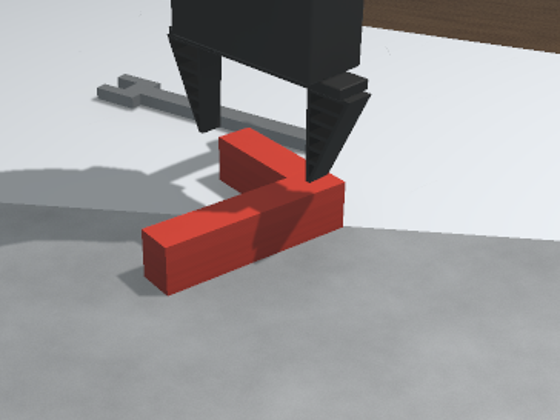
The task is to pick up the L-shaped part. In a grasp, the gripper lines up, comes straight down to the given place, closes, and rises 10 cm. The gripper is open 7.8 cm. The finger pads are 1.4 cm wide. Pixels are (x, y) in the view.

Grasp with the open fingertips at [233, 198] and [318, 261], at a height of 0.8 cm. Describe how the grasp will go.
It's held firmly, and lifts cleanly.
